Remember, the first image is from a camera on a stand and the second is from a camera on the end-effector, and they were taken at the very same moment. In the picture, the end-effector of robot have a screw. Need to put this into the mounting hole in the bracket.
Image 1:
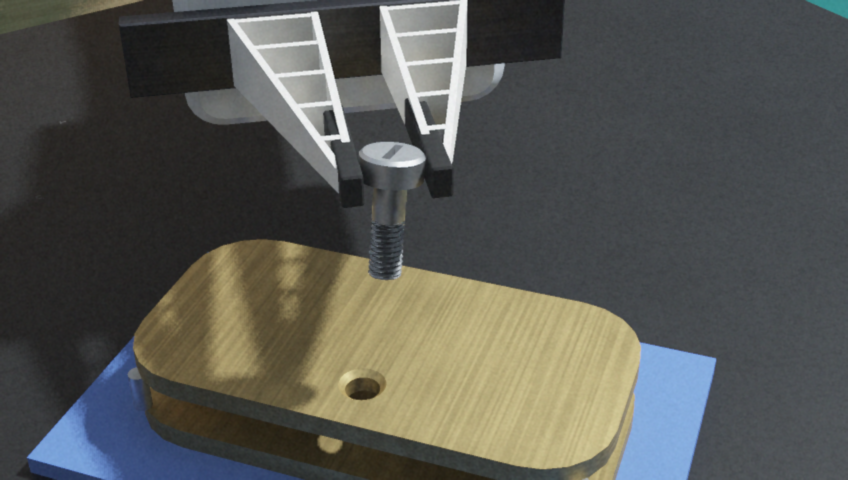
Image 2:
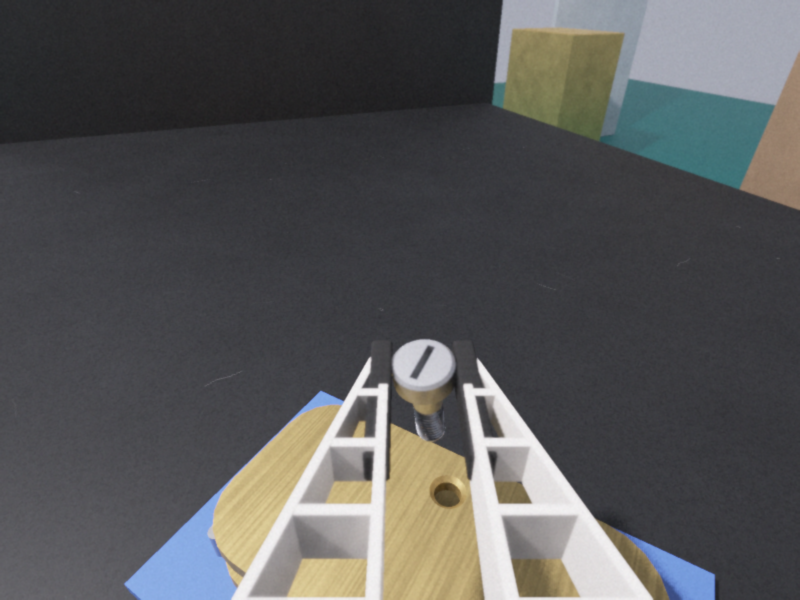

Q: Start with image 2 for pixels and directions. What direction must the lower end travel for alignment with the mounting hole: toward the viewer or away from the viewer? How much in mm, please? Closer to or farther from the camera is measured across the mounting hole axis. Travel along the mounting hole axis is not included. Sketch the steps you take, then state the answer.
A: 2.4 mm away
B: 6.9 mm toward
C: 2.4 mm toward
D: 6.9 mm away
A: Image 2: lower end at (431, 429), mounting hole at (447, 491)
Image 1: lower end at (384, 274), mounting hole at (362, 384)
Let g be the gap along the axis, d the offset away from image 2's camera, and s the offset to the right in image 2
s ≈ -6.4 mm
In image 2 it looks 15.2 mm out along the axis: 0.55 g + 0.83 d + 0.03 s = 15.2
In image 1 it looks 25.4 mm out along the axis: 0.76 g - 0.65 d + 0.02 s = 25.4
Solving: g = 31.6 mm, d = -2.4 mm
Answer: A

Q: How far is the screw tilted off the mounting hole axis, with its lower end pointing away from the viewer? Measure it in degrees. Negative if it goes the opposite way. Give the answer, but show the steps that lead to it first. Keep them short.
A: If it were straight, the screw would be seen about 40° from end-on
It's seen about 30° from end-on
Its tail end leans 40 - 30 = 10° toward the viewer, so its lower end points away from the viewer
Answer: +10

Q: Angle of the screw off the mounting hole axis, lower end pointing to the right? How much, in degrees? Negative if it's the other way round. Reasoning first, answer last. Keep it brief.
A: Lower end at (431, 429)
30 mm back along its center line: (422, 363)
If it were straight, that would be at (435, 346)
The difference has a component of 11.1 px to the left
At about 4.2 px/mm, that's 11.1 / 4.2 = 2.6 mm
Its tail end leans asin(2.6 / 30) = 5° that way, so its lower end points to the right
Answer: +5
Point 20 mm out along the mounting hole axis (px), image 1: (359, 320)
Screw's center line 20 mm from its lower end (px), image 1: (389, 195)
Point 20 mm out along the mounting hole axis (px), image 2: (451, 451)
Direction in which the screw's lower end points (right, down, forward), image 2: [0.11, 0.72, 0.69]
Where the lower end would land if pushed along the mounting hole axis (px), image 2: (427, 496)
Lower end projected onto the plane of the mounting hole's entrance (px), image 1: (387, 376)
